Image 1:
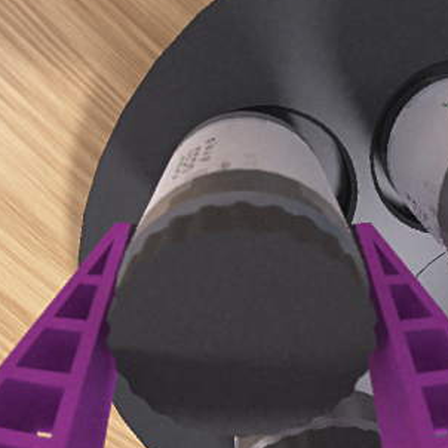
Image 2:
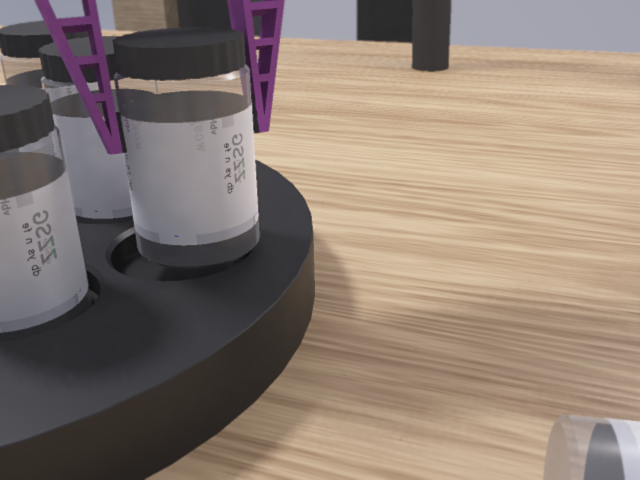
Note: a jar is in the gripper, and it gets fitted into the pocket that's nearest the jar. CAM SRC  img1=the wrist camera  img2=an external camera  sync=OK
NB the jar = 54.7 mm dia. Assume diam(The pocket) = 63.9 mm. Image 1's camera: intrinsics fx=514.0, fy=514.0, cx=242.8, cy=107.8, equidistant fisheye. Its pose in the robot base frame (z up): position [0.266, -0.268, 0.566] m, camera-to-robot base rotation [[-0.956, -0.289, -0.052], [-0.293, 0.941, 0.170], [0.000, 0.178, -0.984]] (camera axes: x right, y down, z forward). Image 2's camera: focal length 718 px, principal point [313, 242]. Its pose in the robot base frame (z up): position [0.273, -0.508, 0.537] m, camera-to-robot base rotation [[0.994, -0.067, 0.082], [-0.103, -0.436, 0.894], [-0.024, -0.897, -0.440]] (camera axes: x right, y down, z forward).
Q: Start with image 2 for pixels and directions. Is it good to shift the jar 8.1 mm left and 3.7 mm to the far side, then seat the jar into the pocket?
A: Yes. It's already straight, so go ahead.
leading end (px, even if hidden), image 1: [244, 186]
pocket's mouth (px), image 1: [264, 198]
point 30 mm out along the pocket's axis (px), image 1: [268, 232]
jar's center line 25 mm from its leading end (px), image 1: [244, 214]
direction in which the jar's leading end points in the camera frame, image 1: [0.01, -0.20, 0.98]
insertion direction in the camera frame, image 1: [0.00, -0.18, 0.98]
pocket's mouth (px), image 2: [181, 245]
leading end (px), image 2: [199, 243]
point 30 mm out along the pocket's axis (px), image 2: [174, 183]
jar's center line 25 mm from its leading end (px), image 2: [194, 191]
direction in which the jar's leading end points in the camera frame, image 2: [0.02, 0.91, 0.42]
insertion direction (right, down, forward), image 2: [0.02, 0.90, 0.44]
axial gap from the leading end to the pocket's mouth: 1.6 mm
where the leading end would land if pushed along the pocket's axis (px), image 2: [199, 246]
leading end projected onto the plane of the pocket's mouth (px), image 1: [244, 184]
